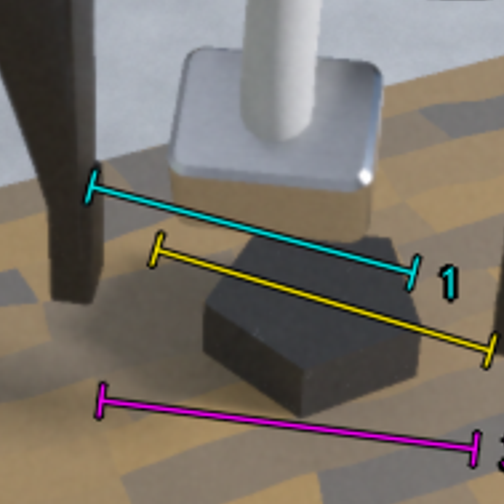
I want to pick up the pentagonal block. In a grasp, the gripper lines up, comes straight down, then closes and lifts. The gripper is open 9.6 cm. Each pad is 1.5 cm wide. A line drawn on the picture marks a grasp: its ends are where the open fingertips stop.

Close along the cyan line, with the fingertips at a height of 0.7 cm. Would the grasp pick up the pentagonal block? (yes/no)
no
